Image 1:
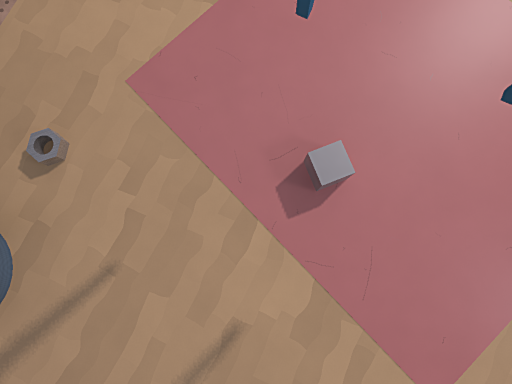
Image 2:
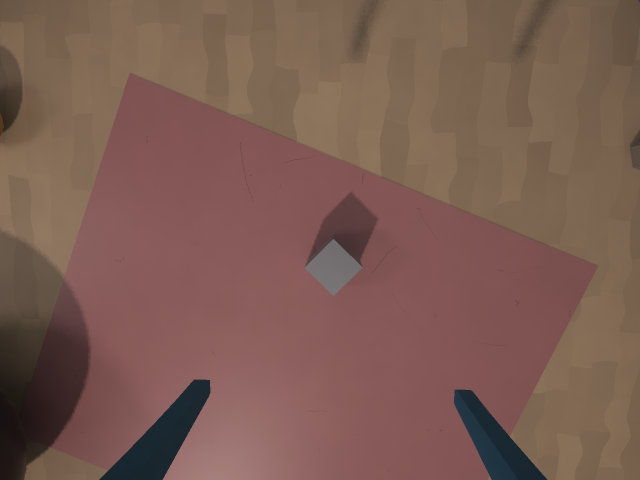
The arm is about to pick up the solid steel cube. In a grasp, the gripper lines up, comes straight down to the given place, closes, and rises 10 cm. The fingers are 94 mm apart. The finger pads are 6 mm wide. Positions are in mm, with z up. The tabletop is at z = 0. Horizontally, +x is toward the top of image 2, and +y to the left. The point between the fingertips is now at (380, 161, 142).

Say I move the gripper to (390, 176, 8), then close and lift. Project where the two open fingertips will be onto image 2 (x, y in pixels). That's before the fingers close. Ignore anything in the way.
(247, 281) and (376, 285)

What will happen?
A finger catches its edge, and pushes it aside.
